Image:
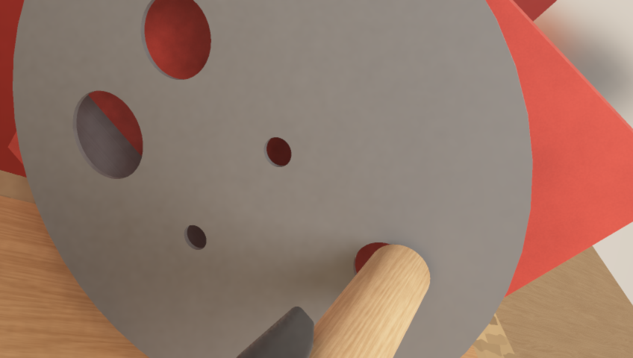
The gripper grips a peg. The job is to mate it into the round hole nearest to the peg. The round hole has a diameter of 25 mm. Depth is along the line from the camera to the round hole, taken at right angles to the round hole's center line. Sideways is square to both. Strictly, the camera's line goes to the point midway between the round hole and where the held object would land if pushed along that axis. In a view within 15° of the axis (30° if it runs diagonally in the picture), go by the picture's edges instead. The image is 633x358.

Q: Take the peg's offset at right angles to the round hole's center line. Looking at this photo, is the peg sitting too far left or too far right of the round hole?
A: It's sitting too far right.

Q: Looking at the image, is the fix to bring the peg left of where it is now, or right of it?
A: The fix is to bring it left.

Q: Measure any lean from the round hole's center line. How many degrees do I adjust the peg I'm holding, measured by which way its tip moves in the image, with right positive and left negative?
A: -2°

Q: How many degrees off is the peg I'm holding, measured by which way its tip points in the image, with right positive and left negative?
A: 2°

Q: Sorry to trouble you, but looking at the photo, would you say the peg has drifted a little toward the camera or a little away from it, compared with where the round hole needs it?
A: toward
